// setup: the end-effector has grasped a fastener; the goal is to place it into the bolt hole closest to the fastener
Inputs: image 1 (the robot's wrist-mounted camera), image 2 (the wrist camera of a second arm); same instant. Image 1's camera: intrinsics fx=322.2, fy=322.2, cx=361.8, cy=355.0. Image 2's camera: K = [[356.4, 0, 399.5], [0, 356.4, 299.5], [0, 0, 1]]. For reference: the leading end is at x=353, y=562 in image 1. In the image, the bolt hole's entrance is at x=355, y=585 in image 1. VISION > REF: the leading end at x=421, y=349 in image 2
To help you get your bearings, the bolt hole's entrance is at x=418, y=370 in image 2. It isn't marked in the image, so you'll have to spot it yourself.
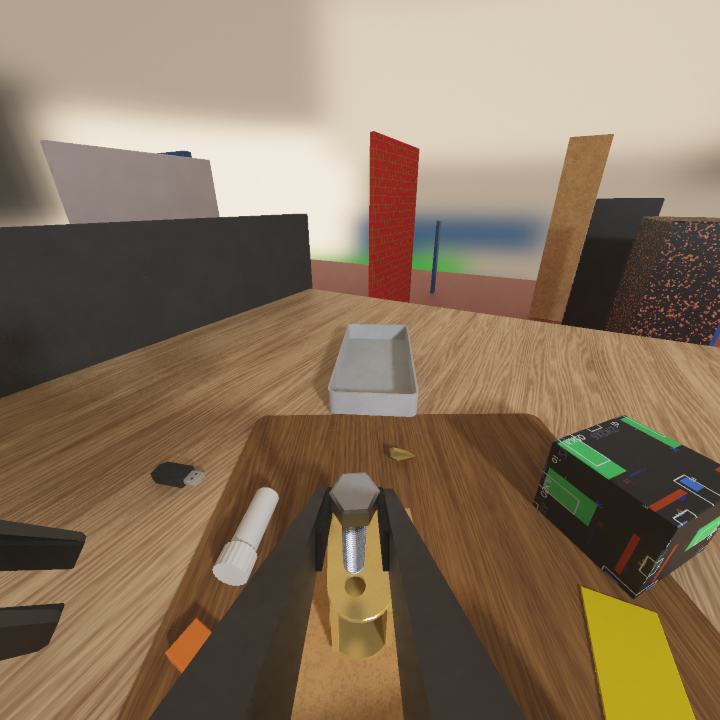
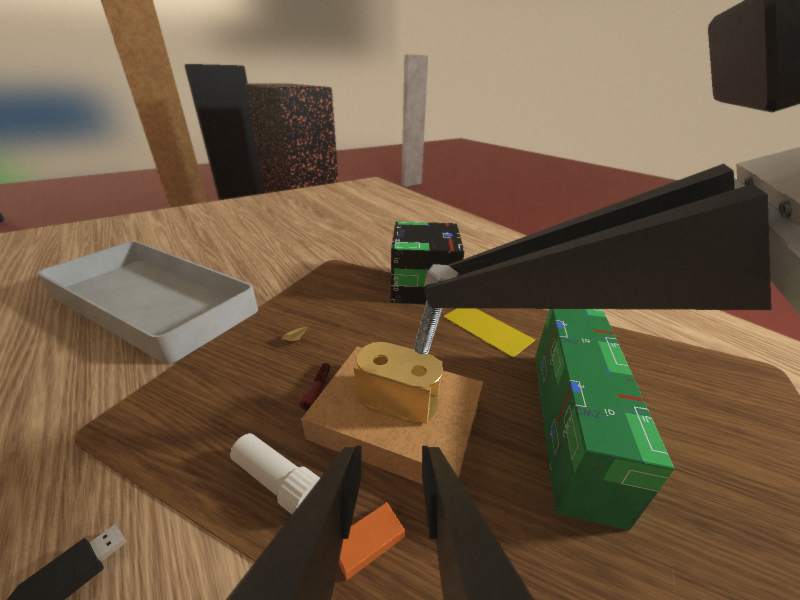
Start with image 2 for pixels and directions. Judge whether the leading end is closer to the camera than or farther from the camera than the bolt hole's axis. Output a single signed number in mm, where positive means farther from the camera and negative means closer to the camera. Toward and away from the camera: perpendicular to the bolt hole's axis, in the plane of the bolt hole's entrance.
-0.6
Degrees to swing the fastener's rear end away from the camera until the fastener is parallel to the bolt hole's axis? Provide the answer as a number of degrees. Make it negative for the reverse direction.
2
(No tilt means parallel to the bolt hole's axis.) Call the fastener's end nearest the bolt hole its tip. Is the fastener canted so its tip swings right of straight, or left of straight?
Left
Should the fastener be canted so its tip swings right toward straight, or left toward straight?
Right
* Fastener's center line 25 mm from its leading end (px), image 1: x=354, y=535
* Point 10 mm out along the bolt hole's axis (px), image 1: x=354, y=572
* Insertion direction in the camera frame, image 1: [0.00, 0.90, 0.43]
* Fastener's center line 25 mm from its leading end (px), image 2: x=430, y=318
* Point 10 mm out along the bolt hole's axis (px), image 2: x=419, y=359
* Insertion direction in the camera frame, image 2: [-0.02, 0.84, 0.54]
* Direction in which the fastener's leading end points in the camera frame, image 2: [-0.18, 0.80, 0.57]
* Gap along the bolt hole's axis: 18.5 mm
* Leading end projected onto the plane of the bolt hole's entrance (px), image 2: x=419, y=371
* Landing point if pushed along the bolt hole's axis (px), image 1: x=354, y=586
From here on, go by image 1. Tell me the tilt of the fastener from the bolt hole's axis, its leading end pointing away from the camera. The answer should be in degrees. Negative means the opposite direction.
10
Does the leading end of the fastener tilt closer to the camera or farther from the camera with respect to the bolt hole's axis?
Farther
